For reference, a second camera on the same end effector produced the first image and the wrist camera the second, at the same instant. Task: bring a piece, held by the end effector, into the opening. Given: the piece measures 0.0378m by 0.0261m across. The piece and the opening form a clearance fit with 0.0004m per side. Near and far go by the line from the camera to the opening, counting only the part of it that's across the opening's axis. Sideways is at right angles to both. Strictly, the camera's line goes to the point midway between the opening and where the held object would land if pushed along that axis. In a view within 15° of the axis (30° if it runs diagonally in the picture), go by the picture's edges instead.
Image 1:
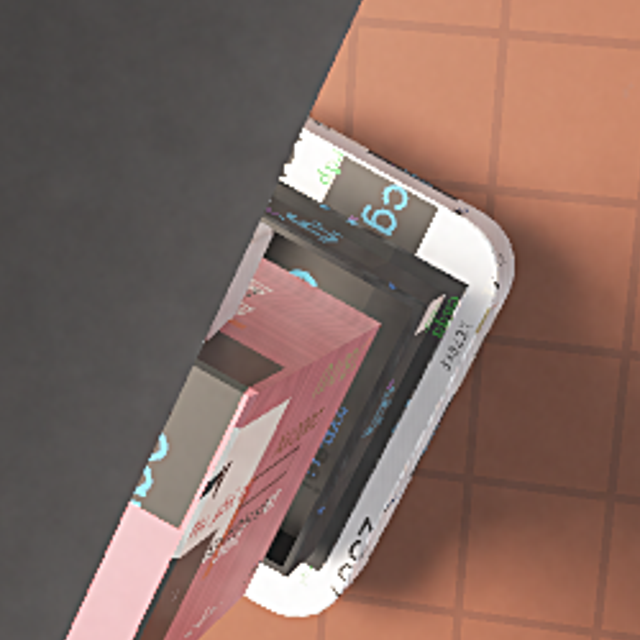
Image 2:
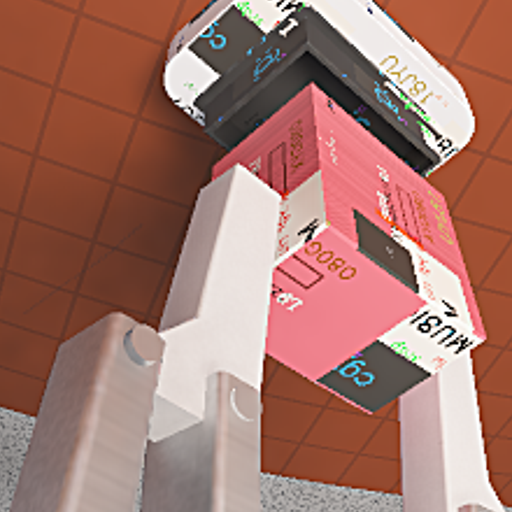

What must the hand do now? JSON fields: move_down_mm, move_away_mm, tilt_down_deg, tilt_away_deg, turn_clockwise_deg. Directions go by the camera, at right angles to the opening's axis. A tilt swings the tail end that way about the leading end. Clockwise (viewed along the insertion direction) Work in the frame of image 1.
{"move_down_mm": 0.2, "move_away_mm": -0.2, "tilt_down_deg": 0, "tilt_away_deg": 0, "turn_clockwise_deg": 0}
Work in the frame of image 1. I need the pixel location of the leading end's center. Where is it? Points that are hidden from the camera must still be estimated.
(216, 407)
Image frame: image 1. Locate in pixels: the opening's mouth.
(253, 389)
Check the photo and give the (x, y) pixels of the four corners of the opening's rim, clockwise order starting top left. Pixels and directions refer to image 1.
(222, 202), (413, 308), (282, 567), (102, 465)
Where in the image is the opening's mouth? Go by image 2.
(325, 149)
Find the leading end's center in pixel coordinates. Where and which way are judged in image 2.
(330, 181)
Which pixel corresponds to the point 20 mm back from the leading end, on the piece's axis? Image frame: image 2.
(339, 248)
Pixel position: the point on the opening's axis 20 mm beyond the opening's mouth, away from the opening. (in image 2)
(333, 209)
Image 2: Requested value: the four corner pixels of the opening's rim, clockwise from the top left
(212, 133), (307, 49), (434, 162), (342, 234)
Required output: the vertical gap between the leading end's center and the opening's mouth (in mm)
11
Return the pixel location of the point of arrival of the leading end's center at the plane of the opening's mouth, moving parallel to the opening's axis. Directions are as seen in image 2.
(326, 148)
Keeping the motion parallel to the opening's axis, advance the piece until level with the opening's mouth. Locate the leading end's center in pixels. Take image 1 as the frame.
(251, 388)
